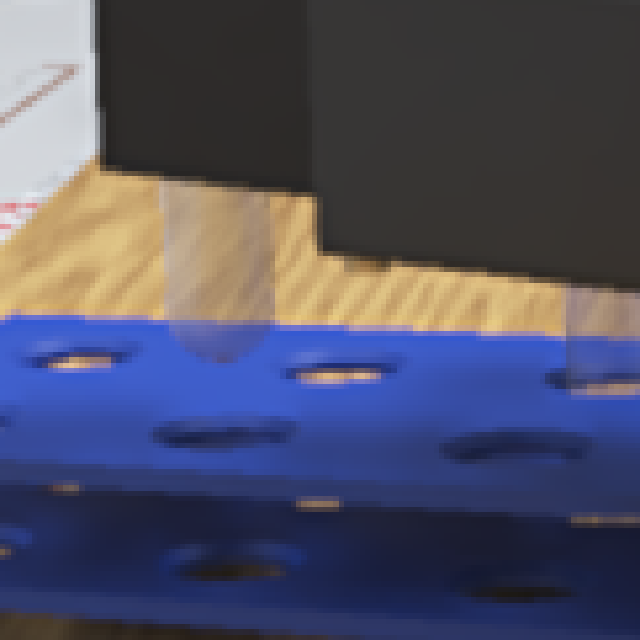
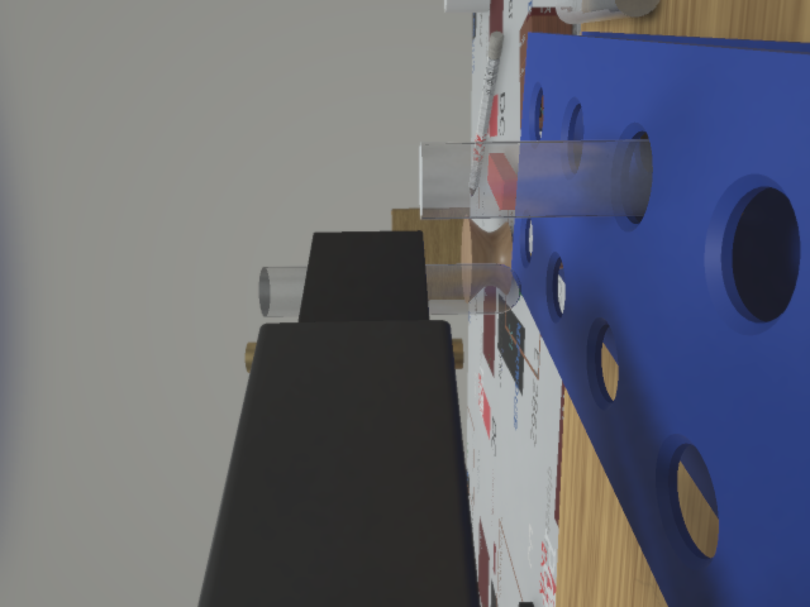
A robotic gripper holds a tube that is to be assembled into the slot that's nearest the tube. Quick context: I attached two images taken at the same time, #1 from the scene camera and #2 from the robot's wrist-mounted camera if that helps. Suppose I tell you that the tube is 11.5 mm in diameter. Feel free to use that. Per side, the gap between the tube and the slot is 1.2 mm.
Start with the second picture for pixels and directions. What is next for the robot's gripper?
It's lined up and straight, so slide it straight in.
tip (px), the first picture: (222, 360)
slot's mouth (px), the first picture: (225, 431)
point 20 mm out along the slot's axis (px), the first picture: (218, 249)
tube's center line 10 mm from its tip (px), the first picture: (218, 268)
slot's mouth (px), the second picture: (555, 287)
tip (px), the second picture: (520, 288)
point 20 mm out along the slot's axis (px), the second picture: (467, 289)
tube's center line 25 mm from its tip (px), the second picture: (411, 289)
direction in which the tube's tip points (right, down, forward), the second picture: [1.00, -0.01, 0.01]
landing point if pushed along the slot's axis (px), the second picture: (555, 287)
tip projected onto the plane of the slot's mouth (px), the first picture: (225, 431)
